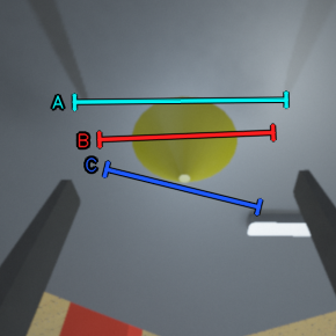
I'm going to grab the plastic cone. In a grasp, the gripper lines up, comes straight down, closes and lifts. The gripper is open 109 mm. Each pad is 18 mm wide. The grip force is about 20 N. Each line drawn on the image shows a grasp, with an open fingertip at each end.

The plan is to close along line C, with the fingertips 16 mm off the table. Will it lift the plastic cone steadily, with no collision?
No.
